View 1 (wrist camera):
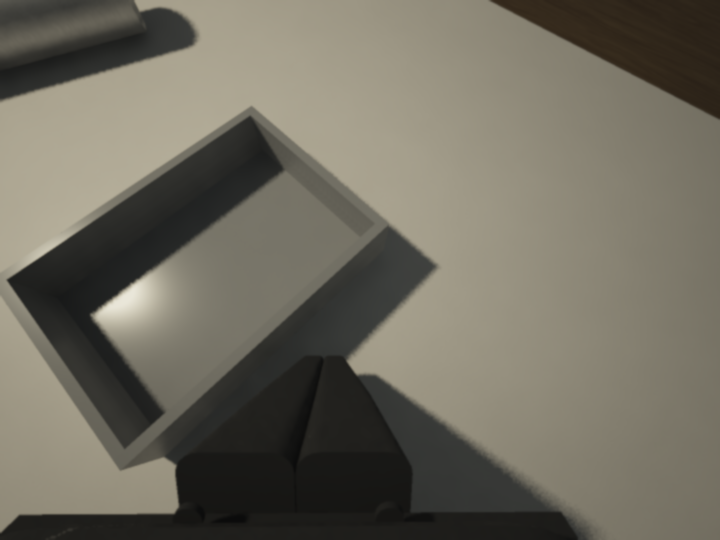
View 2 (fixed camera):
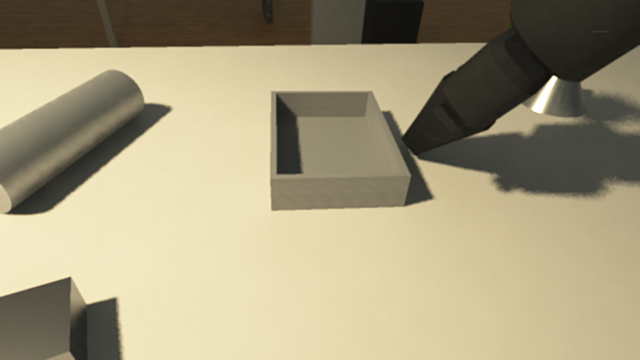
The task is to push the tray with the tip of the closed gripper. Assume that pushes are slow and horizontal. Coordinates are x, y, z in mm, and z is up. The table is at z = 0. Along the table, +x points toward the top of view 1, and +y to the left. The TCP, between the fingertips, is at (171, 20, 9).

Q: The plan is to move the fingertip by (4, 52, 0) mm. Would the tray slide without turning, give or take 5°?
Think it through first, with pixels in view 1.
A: The push goes from (324, 375) to (186, 364).
In view 1, it goes mostly left.
The center of mass is at (216, 267).
The push's line passes below the center of mass.
Pushing left, below the center of mass, turns it clockwise.
Answer: No.
